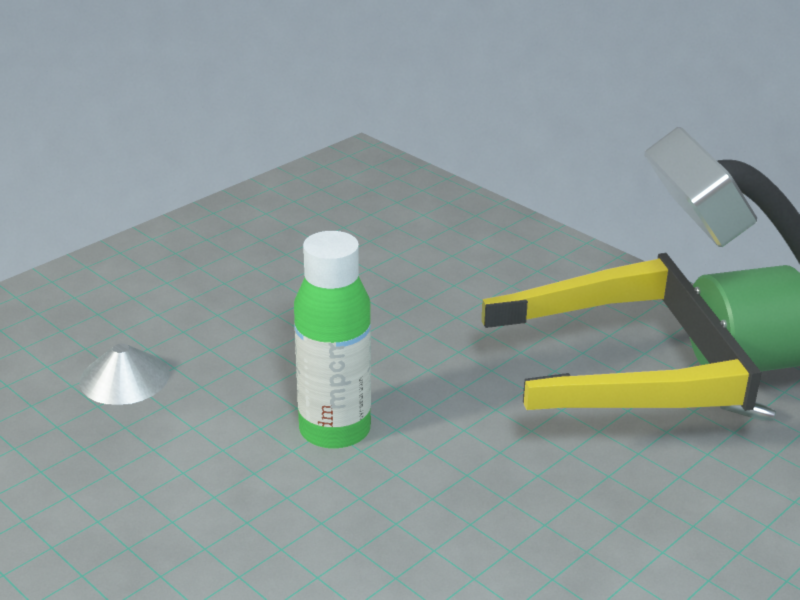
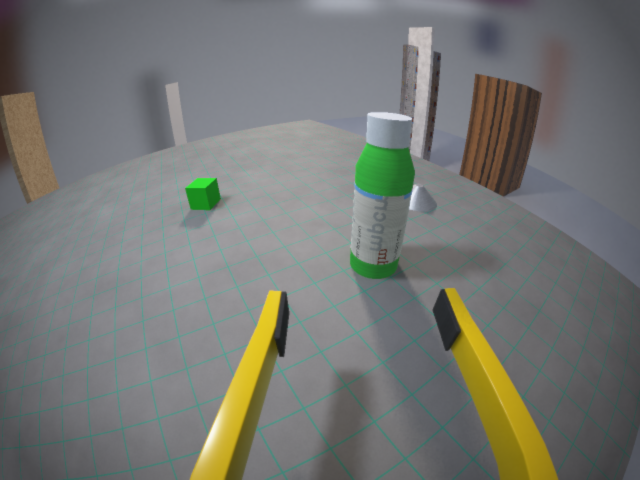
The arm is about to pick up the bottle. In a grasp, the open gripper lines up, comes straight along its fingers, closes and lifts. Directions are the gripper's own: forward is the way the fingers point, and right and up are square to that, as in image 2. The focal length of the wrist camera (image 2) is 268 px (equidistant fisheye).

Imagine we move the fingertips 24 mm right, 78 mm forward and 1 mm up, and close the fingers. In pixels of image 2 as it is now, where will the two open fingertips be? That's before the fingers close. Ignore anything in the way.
(336, 212) and (432, 213)

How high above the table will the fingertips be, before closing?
54 mm

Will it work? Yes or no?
No

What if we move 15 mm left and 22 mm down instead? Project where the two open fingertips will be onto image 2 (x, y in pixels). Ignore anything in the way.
(263, 328) and (397, 328)

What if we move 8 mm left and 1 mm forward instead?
(271, 299) and (420, 298)

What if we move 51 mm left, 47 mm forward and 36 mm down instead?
(227, 282) and (326, 284)

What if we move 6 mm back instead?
(286, 312) and (439, 309)

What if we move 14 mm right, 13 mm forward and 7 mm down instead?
(320, 292) and (449, 288)

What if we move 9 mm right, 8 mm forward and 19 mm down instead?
(310, 314) and (437, 310)

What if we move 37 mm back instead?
(278, 377) and (459, 368)

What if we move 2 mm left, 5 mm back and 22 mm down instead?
(286, 339) and (422, 336)
